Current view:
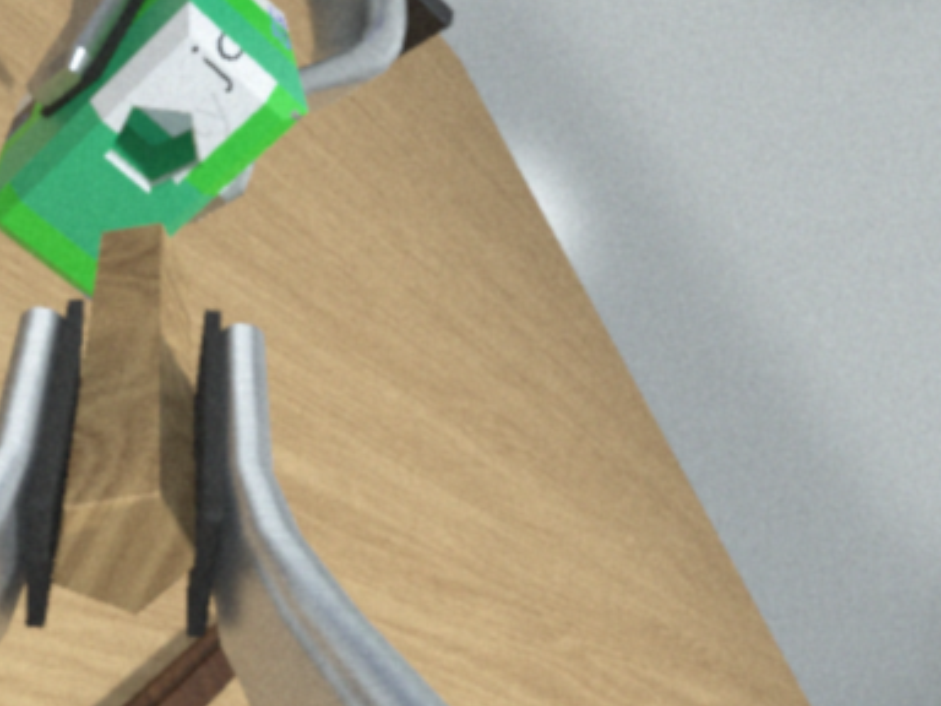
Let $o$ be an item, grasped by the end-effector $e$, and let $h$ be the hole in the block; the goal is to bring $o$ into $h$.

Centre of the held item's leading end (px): [138, 263]
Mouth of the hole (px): [155, 147]
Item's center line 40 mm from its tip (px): [126, 479]
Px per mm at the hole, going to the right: 7.6
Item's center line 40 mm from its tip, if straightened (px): [116, 517]
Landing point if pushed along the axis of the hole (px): [144, 199]

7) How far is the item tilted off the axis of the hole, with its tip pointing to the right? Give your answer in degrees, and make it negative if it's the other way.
-1

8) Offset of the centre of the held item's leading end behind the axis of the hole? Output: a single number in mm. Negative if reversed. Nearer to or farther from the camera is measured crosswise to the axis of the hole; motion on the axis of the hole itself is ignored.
8

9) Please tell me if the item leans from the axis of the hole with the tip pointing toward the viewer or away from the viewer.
Away

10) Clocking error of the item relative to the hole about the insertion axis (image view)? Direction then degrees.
CCW 17 deg

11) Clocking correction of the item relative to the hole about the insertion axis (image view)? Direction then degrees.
CW 17 deg
